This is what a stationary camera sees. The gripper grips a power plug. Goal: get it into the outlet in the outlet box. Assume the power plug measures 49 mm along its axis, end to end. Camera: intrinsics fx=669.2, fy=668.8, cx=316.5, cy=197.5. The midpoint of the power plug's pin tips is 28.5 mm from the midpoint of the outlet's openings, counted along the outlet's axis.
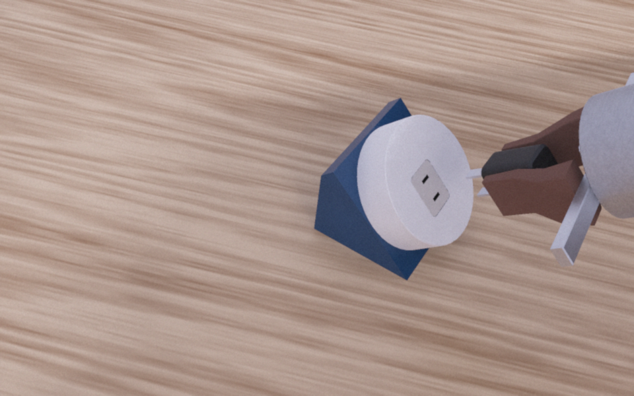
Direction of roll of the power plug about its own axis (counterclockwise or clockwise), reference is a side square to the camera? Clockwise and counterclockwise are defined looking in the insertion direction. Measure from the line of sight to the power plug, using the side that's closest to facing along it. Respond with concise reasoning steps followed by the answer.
Across its tip, its midline runs from x=467, y=173 to x=480, y=193
Square to the camera, that would run from x=472, y=170 to x=475, y=196
So it's rolled about 35° counterclockwise
Answer: counterclockwise
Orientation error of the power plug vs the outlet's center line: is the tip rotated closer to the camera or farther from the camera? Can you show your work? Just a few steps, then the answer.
Tip at x=474, y=183
10 mm back along its center line: x=488, y=181
If it were straight, that would be at x=489, y=180
The difference has a component of 1.3 px closer to the camera
At about 1.09 px/mm, that's 1.3 / 1.09 = 1.2 mm
Its rear end leans asin(1.2 / 10) = 7° that way, so its tip points farther from the camera
Answer: farther
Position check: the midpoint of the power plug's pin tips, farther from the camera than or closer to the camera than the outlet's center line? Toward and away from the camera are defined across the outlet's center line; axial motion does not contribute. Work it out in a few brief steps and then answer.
Tip at x=474, y=183, outlet at x=430, y=188
Gap along the axis ≈ 28.5 mm
Pushed straight in, it lands at x=433, y=192
Its miss has a component of 1.7 px farther from the camera
Scale that way ≈ 1.11 px/mm
Offset = 1.7 / 1.11 = 1.5 mm
Answer: farther
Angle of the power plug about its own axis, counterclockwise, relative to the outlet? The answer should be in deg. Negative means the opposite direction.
+3
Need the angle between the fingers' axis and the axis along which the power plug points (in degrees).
8
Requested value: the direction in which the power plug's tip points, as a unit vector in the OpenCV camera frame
[-0.56, 0.07, 0.83]
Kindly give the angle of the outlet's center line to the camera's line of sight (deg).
51
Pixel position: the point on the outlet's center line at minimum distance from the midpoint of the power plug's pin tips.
x=471, y=178
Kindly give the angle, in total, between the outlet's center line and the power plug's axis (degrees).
8
